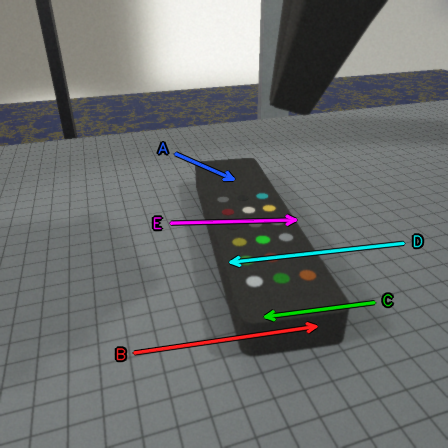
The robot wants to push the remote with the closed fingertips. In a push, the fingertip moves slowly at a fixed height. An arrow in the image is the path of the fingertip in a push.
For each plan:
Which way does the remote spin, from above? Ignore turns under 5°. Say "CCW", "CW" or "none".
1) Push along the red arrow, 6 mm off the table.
CCW
